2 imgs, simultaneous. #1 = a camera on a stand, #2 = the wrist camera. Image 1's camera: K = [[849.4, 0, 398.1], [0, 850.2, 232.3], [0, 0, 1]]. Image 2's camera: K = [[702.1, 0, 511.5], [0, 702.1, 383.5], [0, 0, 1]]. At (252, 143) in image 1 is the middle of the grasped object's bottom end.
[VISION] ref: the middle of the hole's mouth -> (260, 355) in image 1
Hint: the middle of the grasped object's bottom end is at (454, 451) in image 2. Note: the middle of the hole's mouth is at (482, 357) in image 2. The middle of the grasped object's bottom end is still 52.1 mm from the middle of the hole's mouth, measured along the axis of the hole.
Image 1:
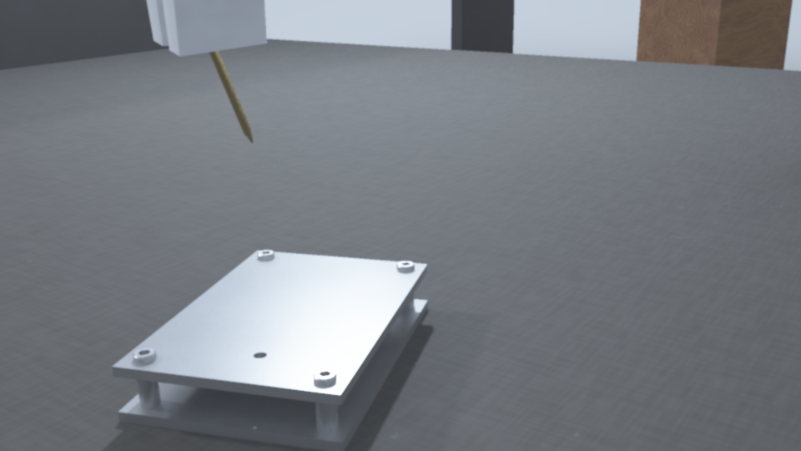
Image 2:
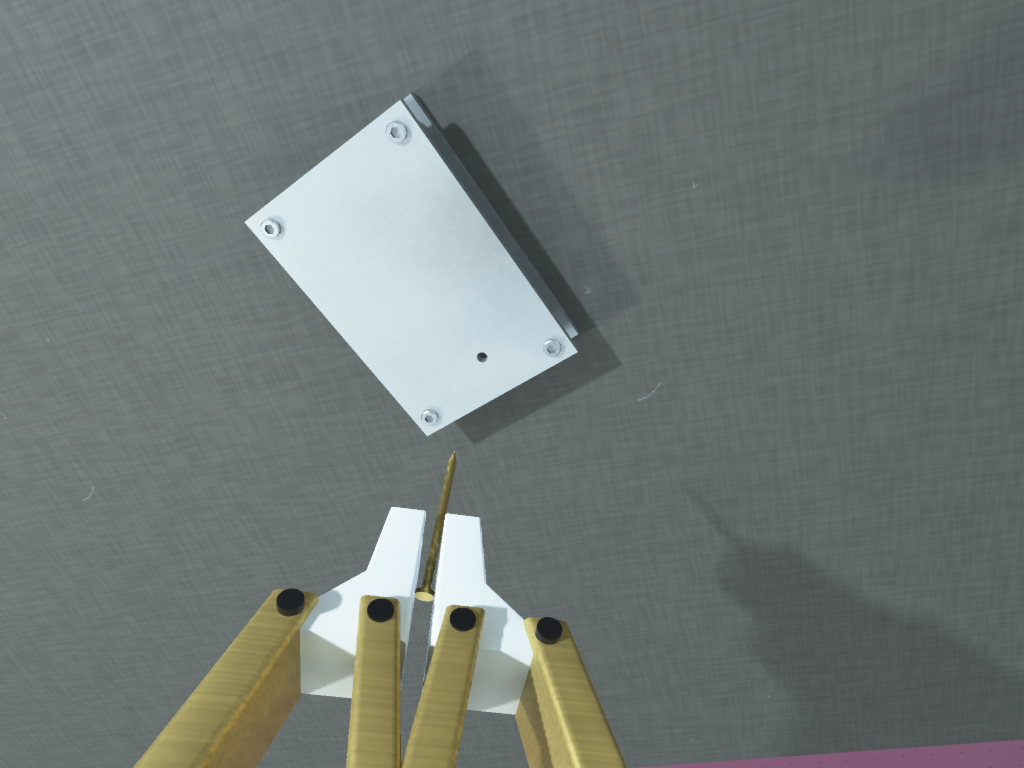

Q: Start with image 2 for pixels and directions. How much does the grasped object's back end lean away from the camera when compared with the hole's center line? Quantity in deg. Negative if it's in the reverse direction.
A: +19

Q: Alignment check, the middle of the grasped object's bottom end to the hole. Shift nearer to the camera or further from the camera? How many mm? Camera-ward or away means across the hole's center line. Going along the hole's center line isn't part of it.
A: 2 mm further

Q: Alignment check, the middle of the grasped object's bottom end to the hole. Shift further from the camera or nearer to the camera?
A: further
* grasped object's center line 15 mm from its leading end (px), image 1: (226, 82)
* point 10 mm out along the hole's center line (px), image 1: (257, 317)
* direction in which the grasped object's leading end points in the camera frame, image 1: [0.29, 0.83, 0.48]
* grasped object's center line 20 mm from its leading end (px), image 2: (438, 527)
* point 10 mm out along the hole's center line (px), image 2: (477, 373)
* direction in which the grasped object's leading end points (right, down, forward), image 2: [0.12, -0.75, 0.65]
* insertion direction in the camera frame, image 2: [0.09, -0.49, 0.87]
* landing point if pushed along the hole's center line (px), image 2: (483, 352)
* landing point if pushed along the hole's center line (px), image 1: (267, 353)

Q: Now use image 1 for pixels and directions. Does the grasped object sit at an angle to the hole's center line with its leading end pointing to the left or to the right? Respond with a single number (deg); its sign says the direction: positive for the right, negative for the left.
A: +18

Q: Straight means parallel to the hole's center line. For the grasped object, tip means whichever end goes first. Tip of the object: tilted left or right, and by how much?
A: Right by 18°

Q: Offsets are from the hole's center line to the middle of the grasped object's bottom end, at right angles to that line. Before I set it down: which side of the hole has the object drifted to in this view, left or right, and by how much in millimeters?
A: Right, 2 millimeters

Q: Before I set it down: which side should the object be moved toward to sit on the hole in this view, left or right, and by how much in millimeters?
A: Left, 2 millimeters
